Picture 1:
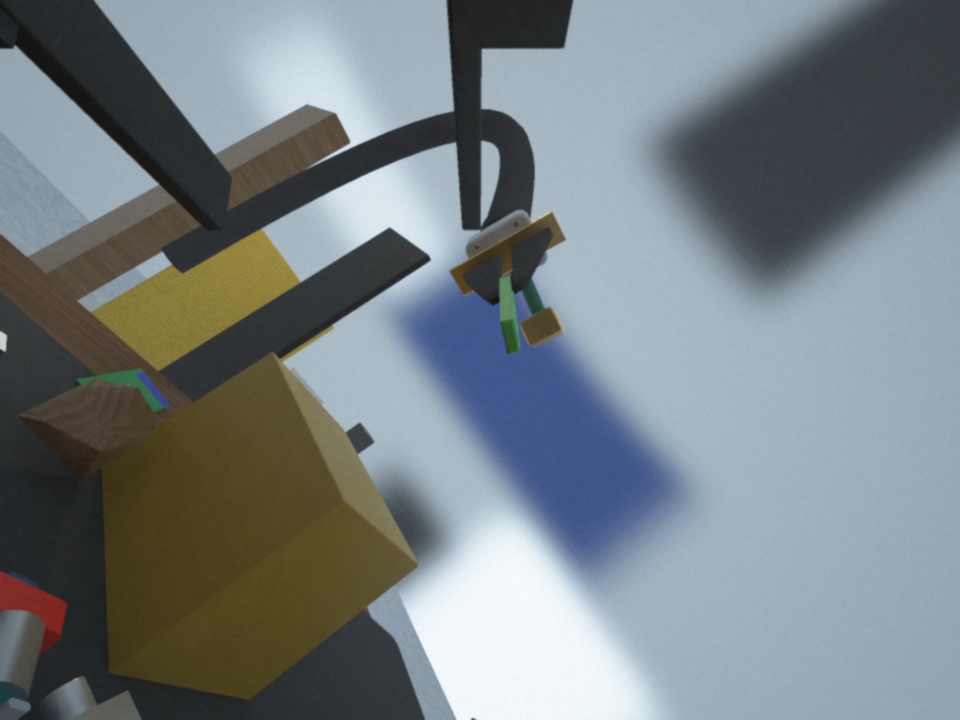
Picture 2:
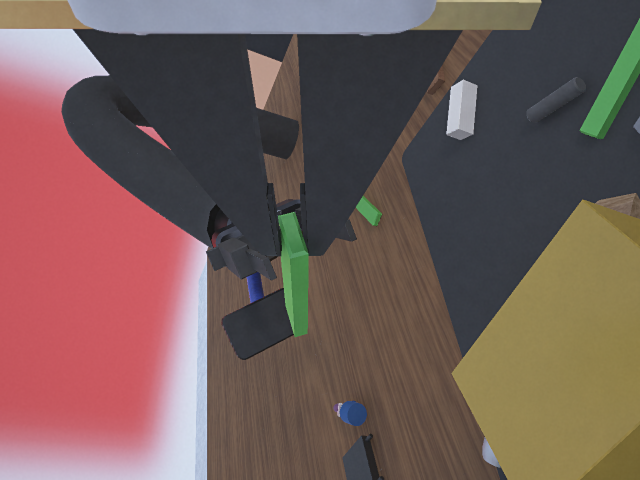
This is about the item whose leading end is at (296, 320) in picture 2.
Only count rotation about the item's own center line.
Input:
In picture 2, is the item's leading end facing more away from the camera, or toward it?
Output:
away
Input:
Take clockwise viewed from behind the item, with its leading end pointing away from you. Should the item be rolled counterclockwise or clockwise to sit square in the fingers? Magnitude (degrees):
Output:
clockwise, 17°
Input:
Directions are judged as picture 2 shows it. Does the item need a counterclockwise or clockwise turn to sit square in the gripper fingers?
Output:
clockwise
